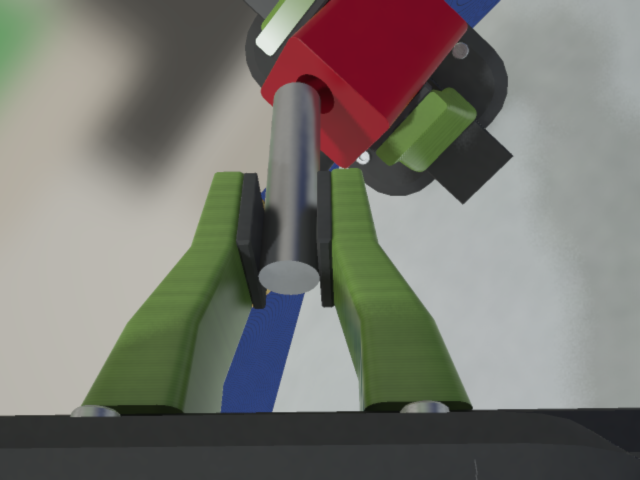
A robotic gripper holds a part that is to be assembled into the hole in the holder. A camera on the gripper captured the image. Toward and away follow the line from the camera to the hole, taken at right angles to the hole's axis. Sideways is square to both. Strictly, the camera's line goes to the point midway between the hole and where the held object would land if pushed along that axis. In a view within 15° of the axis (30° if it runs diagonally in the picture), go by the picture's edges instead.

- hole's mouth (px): [314, 94]
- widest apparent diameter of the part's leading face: 47 px
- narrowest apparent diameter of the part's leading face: 37 px
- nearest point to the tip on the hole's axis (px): [297, 112]
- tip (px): [297, 101]

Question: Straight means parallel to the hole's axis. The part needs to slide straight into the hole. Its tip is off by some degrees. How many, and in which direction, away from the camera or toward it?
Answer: 21 degrees, away from the camera.

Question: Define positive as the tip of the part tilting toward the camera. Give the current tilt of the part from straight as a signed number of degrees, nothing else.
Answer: -21

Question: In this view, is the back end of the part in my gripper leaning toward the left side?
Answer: No

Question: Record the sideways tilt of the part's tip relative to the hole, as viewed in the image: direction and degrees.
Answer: Left, 25°
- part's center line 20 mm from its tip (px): [294, 166]

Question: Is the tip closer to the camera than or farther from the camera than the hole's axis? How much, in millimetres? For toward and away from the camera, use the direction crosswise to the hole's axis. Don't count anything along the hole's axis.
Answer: 2.8 mm closer

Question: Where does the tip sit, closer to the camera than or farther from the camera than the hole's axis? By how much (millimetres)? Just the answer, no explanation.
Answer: 2.8 mm closer
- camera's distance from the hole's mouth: 13.6 cm
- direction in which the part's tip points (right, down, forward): [0.00, -0.79, 0.61]
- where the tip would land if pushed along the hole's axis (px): [314, 83]
